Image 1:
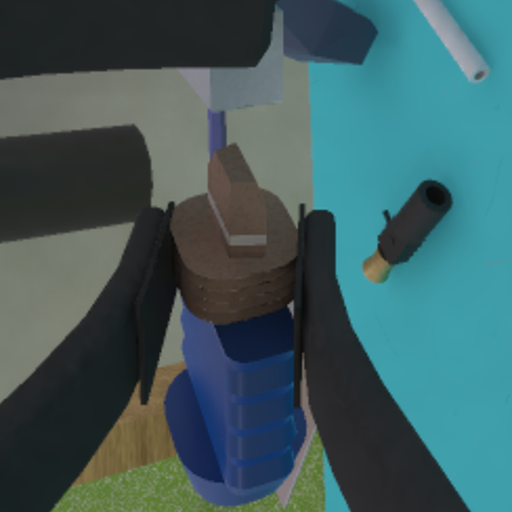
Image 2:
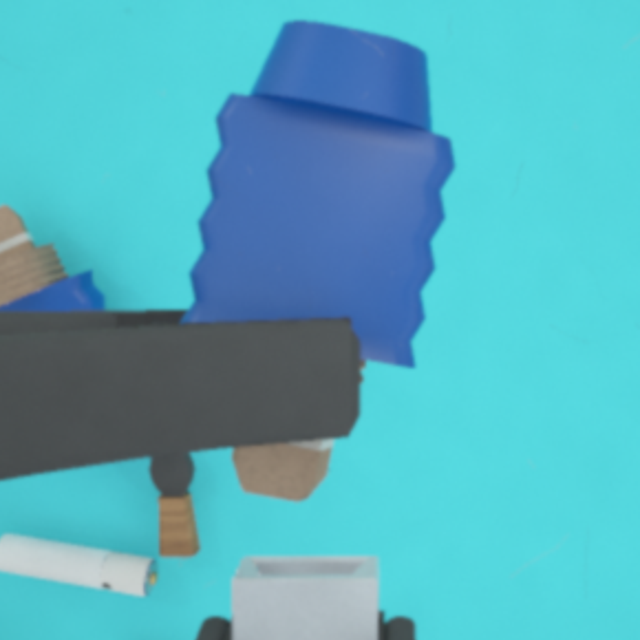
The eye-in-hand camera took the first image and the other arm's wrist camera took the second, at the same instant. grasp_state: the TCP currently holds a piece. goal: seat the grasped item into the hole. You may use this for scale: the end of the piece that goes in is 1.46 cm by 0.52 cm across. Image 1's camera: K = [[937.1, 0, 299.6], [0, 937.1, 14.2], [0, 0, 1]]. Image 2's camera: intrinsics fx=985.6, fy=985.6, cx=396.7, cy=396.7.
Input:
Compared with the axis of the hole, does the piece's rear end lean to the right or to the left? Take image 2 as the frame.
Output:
right
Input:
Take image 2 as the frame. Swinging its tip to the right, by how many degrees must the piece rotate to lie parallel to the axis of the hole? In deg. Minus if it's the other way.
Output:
+11.2
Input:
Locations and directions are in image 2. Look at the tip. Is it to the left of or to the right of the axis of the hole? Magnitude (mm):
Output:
5 mm left
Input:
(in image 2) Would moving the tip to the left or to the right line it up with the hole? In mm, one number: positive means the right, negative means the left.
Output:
+5
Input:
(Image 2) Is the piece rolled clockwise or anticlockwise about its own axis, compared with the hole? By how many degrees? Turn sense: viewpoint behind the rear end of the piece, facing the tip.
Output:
0.9° anticlockwise
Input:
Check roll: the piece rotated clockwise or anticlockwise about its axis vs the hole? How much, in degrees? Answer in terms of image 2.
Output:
0.9° anticlockwise
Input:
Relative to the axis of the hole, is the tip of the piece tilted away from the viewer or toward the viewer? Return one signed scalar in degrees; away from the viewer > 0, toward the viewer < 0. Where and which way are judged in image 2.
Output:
-1.4
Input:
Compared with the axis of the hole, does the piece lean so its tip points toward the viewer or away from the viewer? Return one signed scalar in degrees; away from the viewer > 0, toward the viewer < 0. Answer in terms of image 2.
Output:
-1.4
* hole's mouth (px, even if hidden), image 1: [225, 83]
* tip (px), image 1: [234, 164]
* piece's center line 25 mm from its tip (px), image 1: [234, 288]
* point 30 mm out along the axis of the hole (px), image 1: [228, 258]
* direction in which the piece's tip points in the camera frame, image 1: [0.03, -0.88, -0.47]
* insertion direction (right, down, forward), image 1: [0.00, -0.96, -0.29]
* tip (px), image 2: [272, 494]
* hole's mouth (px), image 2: [307, 566]
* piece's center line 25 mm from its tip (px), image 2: [303, 328]
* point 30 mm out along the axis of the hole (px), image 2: [304, 367]
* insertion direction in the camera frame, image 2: [0.00, 0.99, 0.16]
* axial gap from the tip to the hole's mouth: 11 mm
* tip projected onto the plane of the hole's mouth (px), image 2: [274, 567]
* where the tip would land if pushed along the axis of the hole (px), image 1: [233, 94]
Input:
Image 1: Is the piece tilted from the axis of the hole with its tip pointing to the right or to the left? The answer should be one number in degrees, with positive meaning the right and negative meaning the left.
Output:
+0.8
